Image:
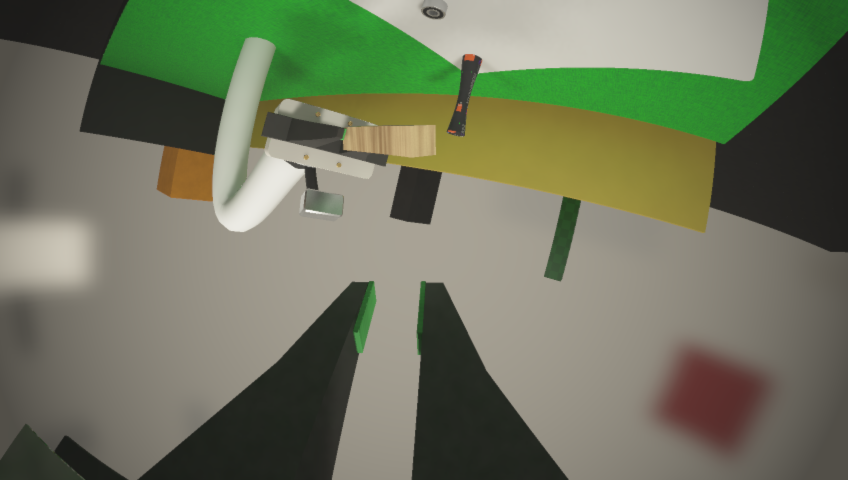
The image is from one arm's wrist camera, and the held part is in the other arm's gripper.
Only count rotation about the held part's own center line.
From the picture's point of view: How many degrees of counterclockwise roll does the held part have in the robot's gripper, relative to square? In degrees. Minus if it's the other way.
21
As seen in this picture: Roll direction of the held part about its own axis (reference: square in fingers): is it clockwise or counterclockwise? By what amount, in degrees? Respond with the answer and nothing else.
Counterclockwise, 21°
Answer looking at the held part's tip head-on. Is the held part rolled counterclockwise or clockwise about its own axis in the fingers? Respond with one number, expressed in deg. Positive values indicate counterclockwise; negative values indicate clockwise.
21
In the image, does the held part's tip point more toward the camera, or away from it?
Toward
